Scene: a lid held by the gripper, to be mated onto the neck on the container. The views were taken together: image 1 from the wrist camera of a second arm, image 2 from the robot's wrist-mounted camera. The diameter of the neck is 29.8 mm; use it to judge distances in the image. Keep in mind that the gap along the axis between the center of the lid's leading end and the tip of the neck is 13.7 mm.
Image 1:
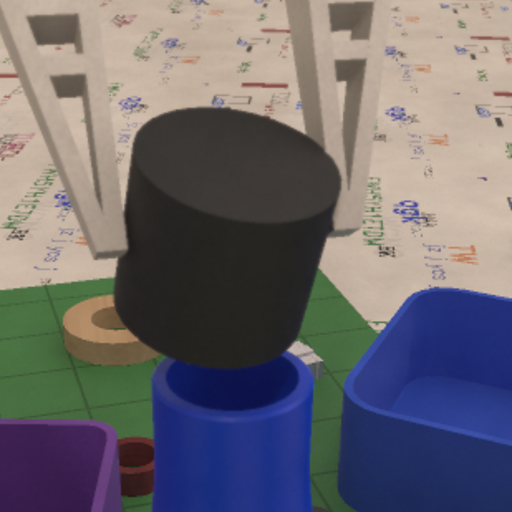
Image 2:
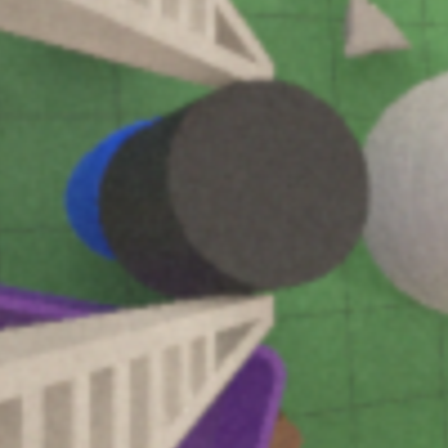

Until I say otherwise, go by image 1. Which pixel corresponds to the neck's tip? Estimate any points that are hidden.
(232, 375)
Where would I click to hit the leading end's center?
(208, 306)
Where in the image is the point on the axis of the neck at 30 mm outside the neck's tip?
(233, 221)
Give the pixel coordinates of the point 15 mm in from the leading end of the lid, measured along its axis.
(222, 236)
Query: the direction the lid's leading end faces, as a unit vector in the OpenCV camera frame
[-0.20, 0.72, 0.67]
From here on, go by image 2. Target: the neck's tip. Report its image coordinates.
(197, 188)
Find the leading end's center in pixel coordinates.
(198, 208)
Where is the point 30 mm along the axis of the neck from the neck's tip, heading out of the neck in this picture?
(228, 182)
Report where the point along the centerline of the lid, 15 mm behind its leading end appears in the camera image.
(236, 195)
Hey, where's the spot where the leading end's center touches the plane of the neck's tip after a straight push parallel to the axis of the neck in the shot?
(185, 209)
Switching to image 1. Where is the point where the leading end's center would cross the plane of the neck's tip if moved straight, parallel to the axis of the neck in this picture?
(208, 373)
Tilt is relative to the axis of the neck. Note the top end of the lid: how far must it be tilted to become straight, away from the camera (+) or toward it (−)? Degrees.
12°
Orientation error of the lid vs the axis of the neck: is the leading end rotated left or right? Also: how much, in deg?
10° left
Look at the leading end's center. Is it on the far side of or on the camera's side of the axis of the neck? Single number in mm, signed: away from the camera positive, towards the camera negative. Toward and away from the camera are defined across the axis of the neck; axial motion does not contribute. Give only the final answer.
1.0
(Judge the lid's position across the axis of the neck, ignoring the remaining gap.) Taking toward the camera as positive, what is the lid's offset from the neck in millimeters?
-1.0 mm
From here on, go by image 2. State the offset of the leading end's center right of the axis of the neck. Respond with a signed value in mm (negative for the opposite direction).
-2.0
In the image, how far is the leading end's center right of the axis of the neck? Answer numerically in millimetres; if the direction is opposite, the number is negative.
-2.0
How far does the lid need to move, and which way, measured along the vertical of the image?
4.0 mm toward the top
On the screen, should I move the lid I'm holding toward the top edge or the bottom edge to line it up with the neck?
top
